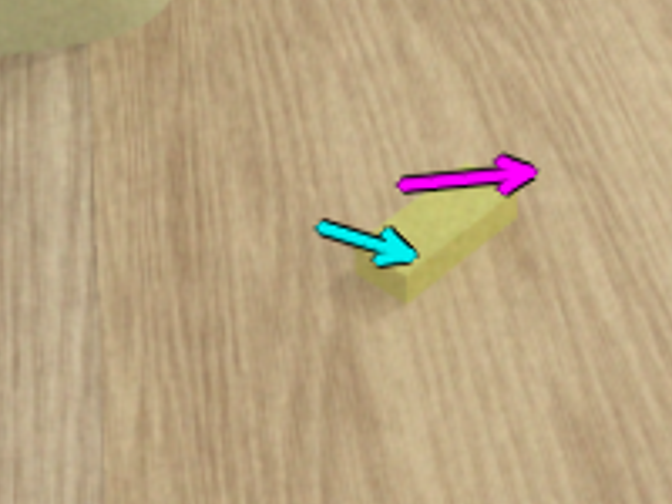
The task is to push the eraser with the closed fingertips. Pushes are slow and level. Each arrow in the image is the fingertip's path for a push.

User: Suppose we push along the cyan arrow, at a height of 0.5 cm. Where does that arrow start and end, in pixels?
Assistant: From (322, 227) to (408, 254)

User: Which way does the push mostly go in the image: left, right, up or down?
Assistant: right

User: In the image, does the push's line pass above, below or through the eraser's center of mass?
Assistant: Below it

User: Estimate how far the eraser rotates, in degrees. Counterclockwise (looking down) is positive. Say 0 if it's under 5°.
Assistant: 26
